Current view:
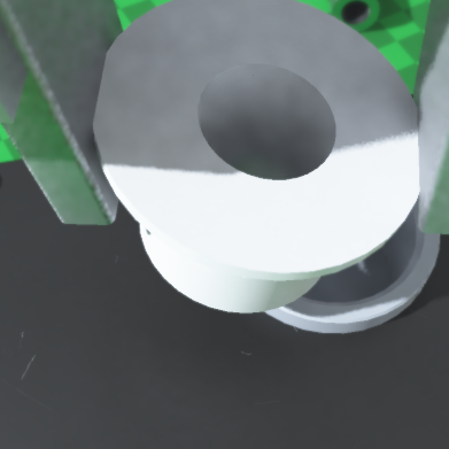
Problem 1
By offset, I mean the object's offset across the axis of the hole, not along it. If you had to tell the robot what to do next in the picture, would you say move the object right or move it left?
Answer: I'd say move it right.

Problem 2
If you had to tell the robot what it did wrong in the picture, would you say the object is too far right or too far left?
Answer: I'd say it's too far left.

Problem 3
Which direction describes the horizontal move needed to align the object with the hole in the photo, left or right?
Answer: Right

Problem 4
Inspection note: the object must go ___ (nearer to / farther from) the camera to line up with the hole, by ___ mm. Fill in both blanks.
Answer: Farther from, 10 mm

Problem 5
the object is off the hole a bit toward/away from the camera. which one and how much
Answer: toward, 10 mm

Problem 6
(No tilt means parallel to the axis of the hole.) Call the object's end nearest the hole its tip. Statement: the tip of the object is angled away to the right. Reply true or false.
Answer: false

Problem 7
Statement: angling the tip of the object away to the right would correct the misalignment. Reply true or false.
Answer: true
